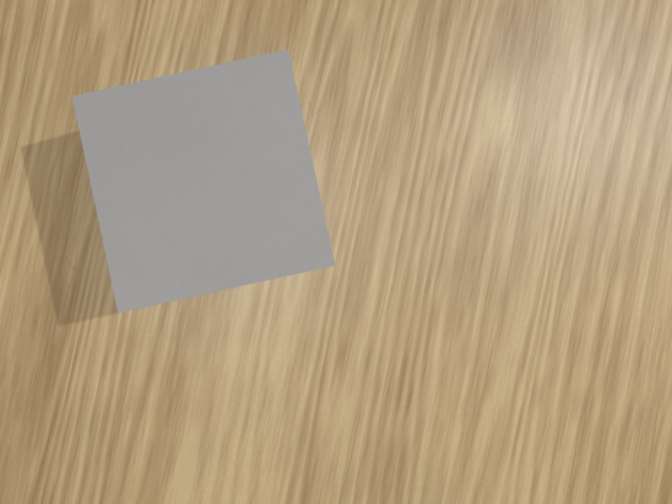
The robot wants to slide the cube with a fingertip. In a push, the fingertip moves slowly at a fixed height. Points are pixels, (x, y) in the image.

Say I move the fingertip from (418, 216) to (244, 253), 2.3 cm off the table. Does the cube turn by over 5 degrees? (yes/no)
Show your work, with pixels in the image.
In the image, it goes mostly left.
The center of mass is at (208, 185).
The push's line passes below the center of mass.
Pushing left, below the center of mass, turns it clockwise.
Answer: yes
